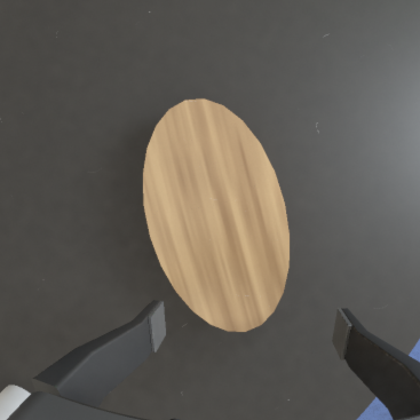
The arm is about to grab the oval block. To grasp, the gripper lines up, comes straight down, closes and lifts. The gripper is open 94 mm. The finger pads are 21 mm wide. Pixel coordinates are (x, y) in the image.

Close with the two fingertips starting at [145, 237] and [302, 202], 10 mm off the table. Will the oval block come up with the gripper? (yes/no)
yes
